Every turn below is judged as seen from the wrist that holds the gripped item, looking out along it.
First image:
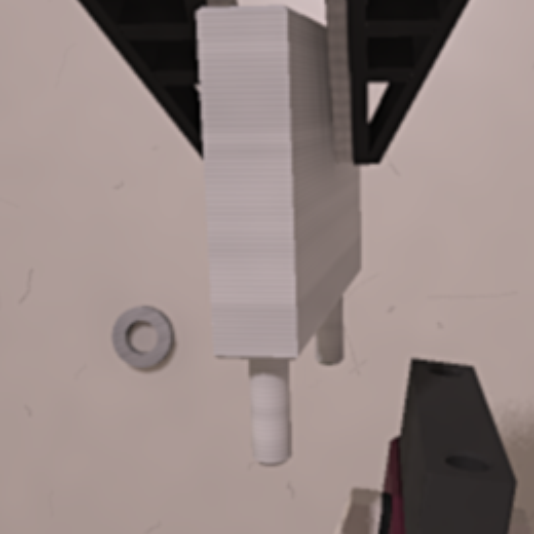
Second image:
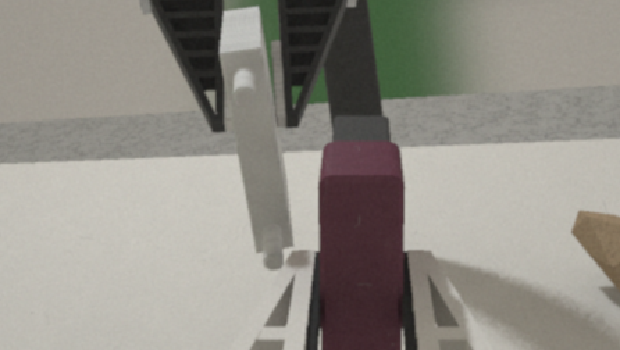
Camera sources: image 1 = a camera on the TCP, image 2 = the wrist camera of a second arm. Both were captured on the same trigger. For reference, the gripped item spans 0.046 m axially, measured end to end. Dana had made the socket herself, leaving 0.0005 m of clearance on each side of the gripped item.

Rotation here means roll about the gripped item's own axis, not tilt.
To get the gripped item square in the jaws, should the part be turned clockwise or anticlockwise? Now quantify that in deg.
Anticlockwise, 6.5 degrees

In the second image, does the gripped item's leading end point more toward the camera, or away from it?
Toward

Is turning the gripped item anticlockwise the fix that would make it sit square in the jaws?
Yes
